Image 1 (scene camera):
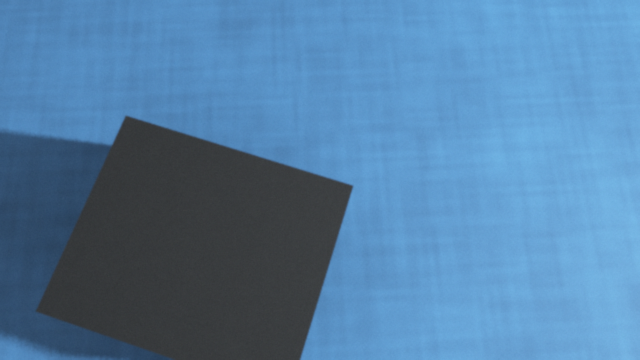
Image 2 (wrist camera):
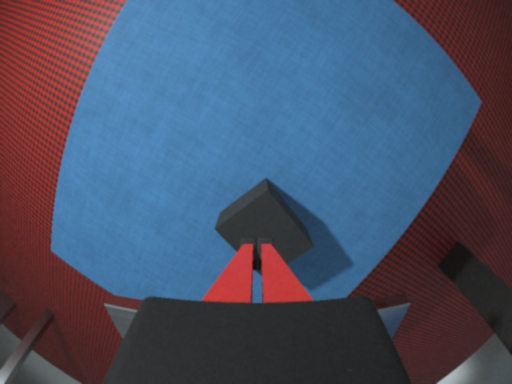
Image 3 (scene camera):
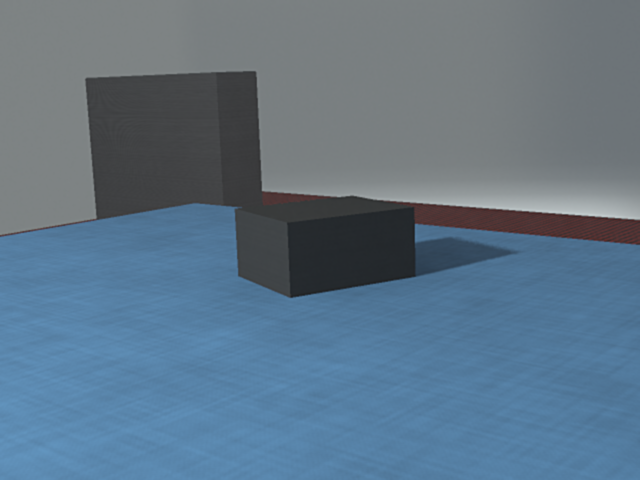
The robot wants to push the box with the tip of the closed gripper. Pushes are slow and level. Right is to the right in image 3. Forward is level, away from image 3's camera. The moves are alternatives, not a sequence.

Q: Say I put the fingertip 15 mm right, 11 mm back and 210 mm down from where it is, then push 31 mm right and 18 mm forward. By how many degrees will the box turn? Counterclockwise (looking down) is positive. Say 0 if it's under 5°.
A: -16

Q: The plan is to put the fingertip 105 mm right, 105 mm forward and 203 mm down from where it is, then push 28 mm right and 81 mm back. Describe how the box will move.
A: It slides, and turns clockwise by about 30° (seen from above).

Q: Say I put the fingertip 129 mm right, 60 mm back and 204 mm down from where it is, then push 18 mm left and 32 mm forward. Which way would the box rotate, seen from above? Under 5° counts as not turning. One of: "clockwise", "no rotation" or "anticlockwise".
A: no rotation
